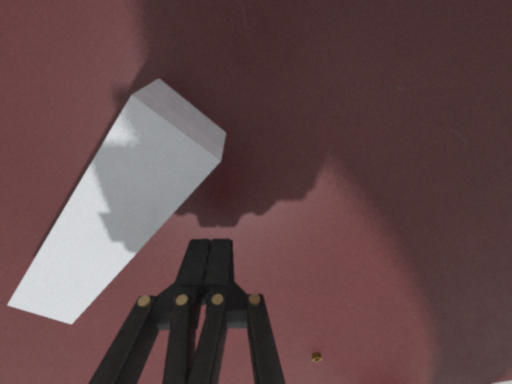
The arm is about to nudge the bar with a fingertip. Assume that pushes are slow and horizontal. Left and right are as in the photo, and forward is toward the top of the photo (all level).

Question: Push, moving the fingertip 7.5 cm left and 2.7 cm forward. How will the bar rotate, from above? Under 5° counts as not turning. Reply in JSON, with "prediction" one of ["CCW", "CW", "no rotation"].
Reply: {"prediction": "CCW"}
